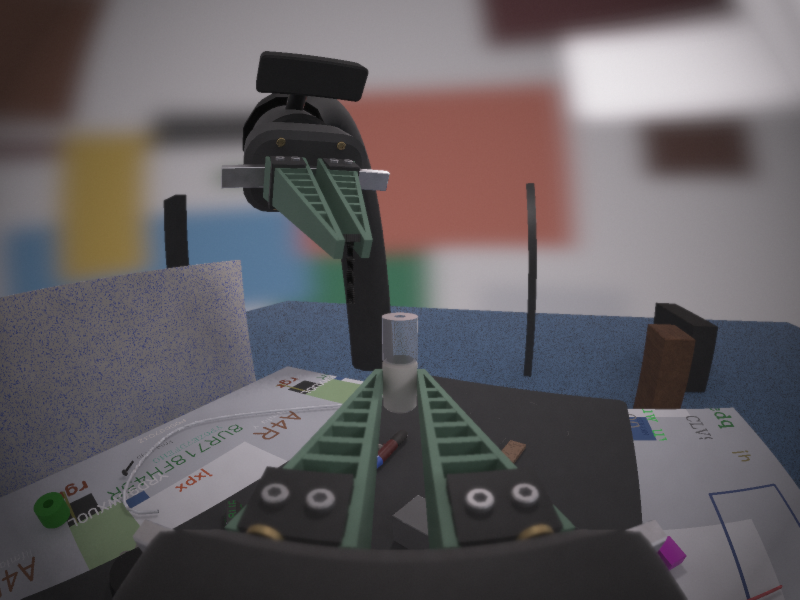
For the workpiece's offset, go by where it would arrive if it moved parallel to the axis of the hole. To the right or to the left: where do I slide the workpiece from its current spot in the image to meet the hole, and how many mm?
To the right, 17 mm
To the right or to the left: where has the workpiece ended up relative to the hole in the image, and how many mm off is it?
To the left, 17 mm
